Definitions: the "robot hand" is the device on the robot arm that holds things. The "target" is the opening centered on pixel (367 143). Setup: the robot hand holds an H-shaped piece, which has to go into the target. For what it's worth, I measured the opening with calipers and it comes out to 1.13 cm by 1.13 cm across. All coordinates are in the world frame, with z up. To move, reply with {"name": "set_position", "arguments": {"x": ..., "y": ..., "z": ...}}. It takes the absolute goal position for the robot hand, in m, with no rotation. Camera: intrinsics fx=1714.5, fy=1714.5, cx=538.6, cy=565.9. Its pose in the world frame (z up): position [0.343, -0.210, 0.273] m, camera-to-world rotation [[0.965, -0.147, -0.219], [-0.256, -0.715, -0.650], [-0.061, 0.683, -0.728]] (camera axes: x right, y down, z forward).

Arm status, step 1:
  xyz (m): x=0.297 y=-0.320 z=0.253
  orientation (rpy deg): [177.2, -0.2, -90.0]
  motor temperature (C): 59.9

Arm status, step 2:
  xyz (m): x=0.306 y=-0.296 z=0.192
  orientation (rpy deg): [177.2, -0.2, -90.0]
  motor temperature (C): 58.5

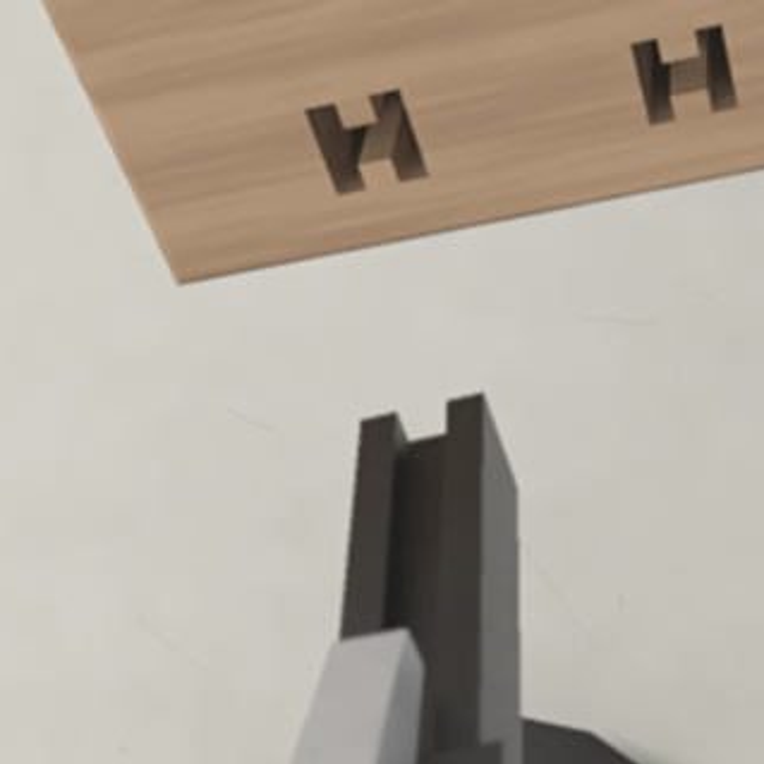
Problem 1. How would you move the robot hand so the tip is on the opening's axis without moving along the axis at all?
{"name": "set_position", "arguments": {"x": 0.291, "y": -0.296, "z": 0.192}}

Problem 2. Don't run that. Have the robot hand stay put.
{"name": "set_position", "arguments": {"x": 0.306, "y": -0.296, "z": 0.192}}
